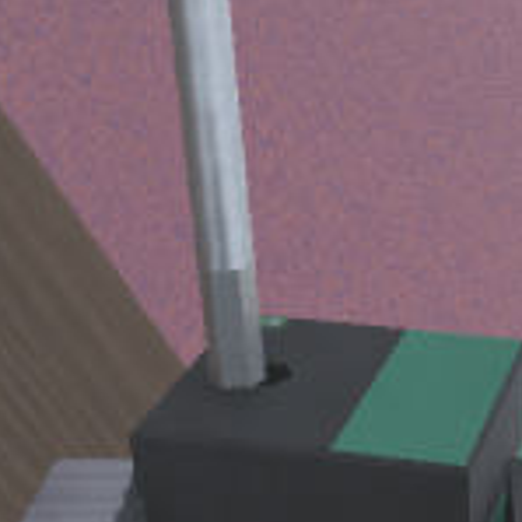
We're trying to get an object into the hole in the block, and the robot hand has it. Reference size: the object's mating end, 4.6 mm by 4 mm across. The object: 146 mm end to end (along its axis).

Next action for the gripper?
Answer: Tilt the object's tail end 9 degrees toward the camera, pivoting on its tip. Roll it 17 degrees clockwise, as seen from its tail end. Move the object 2.3 mm right and 2.4 mm away from the camera. Then guide it straight in.

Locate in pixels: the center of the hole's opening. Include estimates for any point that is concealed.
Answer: x=264, y=373

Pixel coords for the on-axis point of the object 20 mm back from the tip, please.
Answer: x=212, y=138

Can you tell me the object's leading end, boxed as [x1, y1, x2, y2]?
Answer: [212, 375, 264, 391]

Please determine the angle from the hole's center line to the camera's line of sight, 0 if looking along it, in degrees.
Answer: 64 degrees

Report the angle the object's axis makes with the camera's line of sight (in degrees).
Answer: 73 degrees

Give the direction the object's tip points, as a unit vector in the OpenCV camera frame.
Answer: [0.06, 0.92, 0.39]

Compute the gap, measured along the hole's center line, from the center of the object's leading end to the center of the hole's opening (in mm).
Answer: 0.5 mm

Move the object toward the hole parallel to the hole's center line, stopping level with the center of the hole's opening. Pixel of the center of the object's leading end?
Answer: x=238, y=388

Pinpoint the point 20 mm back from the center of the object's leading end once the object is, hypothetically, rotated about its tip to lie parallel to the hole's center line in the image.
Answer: x=217, y=147
